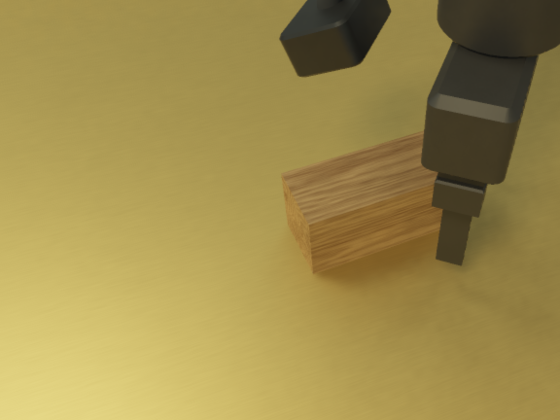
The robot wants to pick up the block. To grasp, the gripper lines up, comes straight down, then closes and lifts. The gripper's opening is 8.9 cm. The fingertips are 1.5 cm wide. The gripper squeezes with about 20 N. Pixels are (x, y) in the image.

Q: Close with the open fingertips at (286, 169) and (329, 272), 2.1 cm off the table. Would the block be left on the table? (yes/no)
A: no
